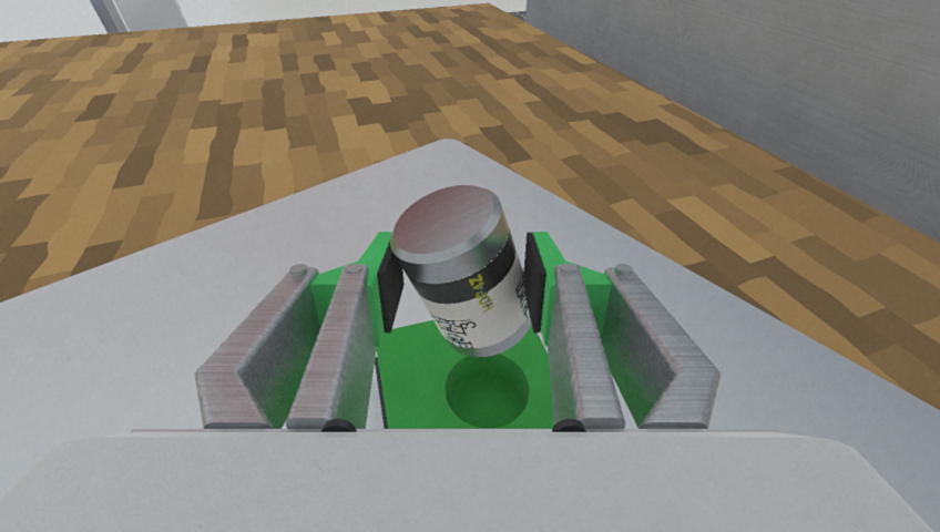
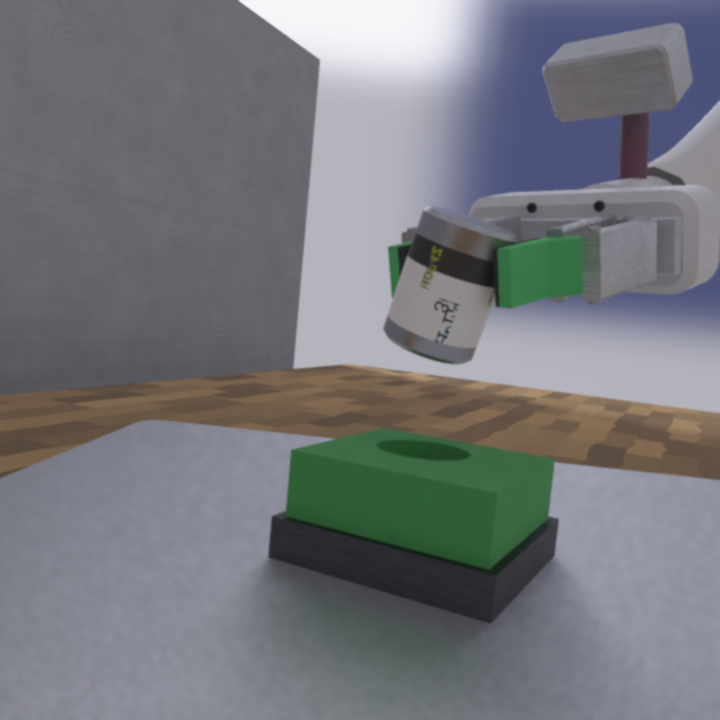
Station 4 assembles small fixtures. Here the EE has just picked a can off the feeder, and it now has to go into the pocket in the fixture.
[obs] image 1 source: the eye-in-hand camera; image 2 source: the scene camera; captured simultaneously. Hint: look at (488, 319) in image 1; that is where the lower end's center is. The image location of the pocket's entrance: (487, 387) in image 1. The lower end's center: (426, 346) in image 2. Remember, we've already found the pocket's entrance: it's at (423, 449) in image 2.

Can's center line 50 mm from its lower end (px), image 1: (444, 222)
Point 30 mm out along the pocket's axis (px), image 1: (489, 348)
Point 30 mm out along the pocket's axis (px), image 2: (430, 376)
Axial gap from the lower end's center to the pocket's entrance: 4.21 cm
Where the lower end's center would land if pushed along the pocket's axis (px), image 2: (415, 450)
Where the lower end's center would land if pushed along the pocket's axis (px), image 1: (485, 376)
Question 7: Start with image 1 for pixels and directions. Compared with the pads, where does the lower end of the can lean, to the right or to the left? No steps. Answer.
Right
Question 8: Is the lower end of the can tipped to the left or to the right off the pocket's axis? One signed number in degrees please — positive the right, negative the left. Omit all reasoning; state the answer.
18
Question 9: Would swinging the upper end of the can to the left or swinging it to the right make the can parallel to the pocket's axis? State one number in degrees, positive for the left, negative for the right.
-18
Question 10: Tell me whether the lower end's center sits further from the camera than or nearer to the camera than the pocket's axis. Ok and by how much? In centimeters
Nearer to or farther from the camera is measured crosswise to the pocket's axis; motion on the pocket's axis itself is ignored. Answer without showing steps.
Further, 0.54 cm
